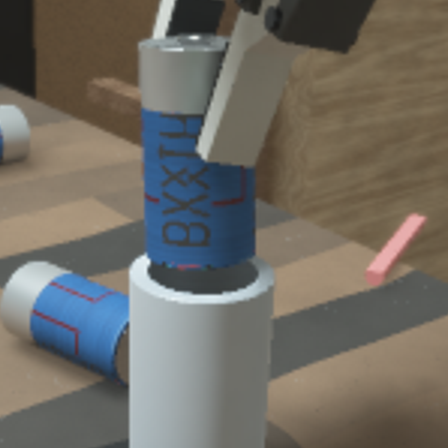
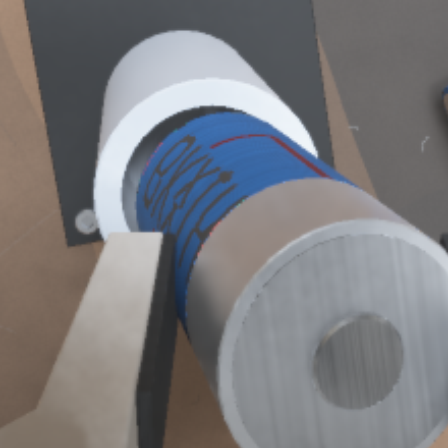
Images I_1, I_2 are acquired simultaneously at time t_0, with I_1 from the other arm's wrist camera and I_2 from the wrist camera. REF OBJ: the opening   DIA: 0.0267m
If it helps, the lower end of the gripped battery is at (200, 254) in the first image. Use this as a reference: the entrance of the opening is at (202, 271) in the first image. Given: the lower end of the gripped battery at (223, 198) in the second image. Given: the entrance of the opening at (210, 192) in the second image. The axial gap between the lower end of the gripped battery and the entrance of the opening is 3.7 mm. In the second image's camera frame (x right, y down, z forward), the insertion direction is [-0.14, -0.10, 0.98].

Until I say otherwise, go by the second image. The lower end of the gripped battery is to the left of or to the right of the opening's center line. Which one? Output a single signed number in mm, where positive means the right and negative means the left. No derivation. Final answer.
1.5
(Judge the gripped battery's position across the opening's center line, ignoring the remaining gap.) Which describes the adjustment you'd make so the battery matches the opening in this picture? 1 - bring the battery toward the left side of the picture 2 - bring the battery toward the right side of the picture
1
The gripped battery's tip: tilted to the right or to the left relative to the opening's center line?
Left
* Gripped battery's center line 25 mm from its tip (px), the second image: (273, 260)
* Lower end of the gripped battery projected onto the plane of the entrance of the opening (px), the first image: (200, 268)
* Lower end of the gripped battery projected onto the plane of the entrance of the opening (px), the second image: (220, 191)
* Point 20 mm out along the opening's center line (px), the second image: (225, 238)
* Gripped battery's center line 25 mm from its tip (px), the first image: (198, 151)
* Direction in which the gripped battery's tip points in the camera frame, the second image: [-0.27, -0.09, 0.96]
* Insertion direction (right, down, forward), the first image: [-0.06, 0.91, 0.42]
